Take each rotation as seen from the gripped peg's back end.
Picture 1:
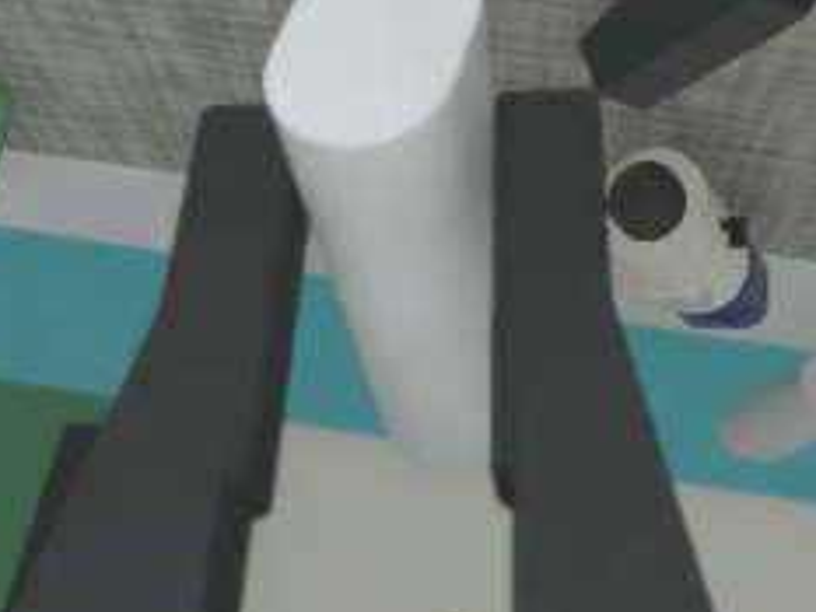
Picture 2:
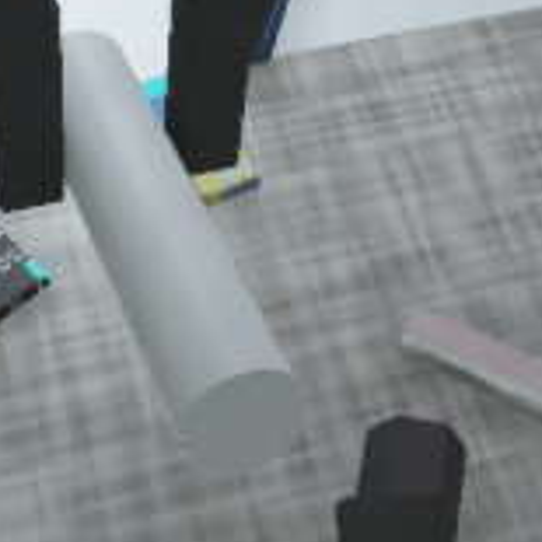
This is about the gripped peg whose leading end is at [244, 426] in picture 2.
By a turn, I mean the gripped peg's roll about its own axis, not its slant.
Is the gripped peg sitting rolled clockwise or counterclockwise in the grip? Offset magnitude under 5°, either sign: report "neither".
clockwise
